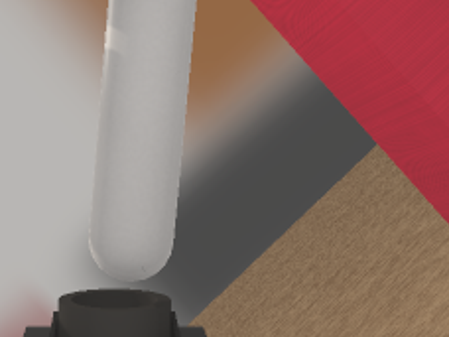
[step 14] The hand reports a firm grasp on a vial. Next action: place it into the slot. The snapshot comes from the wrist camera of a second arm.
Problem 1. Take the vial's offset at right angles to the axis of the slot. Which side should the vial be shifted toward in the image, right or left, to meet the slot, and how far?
Left, 2.2 mm
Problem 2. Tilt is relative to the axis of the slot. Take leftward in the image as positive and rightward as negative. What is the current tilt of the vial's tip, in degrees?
5°
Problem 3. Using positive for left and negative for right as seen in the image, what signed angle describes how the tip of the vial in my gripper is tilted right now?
5°
